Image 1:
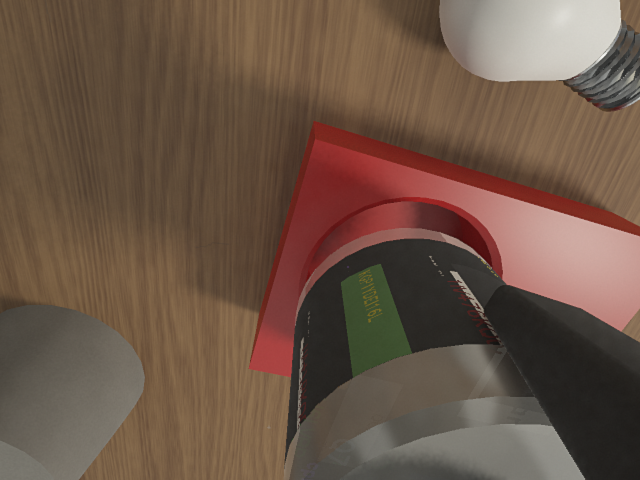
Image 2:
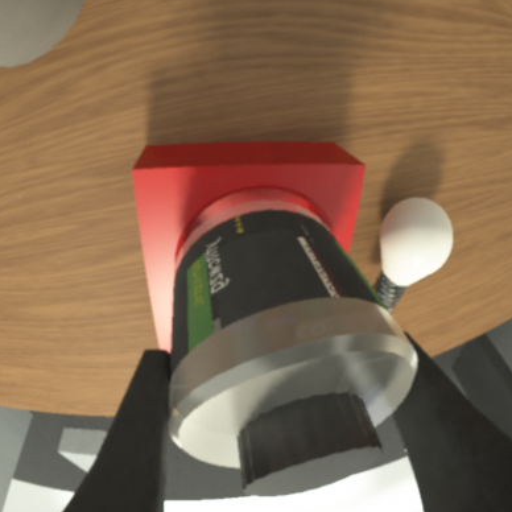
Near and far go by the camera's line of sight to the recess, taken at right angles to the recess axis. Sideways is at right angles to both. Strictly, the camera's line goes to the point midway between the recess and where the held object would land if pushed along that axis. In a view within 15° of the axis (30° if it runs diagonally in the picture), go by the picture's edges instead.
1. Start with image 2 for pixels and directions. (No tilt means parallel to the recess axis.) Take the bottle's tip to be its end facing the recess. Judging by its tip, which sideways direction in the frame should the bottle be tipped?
Right

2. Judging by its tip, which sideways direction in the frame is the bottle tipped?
Left

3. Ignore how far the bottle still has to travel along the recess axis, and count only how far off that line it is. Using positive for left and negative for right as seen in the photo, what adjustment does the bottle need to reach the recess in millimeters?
-1.3 mm

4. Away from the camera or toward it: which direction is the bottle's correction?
Away from the camera.

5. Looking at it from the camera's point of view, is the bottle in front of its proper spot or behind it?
front

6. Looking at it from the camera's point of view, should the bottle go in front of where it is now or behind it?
behind
